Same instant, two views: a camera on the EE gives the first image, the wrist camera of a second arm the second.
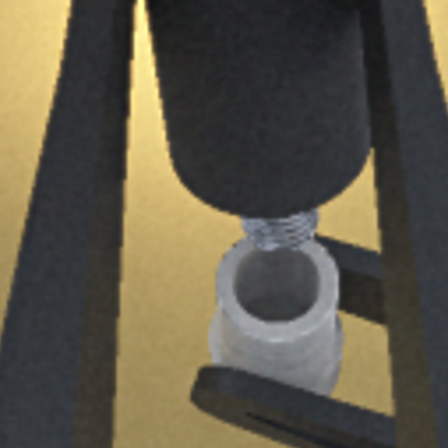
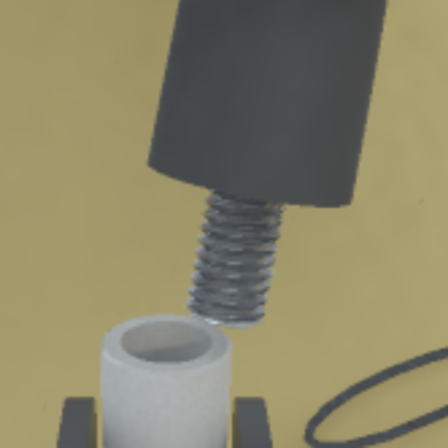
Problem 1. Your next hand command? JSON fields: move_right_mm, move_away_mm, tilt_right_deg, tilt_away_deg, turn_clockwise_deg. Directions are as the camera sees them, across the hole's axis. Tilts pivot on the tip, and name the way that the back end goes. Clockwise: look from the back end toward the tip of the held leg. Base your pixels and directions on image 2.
{"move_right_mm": -6.9, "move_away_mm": -2.0, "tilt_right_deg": -8, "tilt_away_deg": -8, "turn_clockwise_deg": 0}
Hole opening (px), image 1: [276, 282]
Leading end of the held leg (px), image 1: [280, 223]
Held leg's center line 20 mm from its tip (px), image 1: [268, 120]
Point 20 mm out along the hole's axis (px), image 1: [277, 212]
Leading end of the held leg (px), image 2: [224, 315]
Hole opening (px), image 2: [166, 341]
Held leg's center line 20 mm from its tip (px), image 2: [254, 154]
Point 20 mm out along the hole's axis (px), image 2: [168, 183]
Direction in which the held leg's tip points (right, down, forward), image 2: [-0.16, 0.89, 0.42]
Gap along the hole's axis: 0.0027 m
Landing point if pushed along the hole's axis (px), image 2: [223, 335]
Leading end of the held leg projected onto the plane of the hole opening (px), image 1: [280, 232]
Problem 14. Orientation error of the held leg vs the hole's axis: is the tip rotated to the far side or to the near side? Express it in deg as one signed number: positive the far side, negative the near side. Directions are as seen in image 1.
-11
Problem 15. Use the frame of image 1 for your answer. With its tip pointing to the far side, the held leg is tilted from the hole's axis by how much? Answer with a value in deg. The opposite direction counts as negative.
-11
